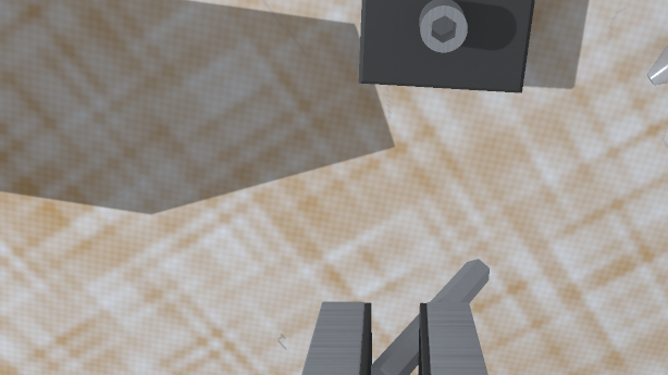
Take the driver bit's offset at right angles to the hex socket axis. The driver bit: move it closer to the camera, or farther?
Closer

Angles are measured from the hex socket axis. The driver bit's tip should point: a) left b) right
a

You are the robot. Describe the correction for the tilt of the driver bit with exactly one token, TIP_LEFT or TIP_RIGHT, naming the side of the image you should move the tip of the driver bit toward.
TIP_LEFT

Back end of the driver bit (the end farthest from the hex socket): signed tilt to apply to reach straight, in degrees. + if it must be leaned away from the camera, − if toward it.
8°

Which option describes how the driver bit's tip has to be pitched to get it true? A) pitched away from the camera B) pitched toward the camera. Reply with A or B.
B

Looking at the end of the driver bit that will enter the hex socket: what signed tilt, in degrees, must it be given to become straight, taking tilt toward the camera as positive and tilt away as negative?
8°
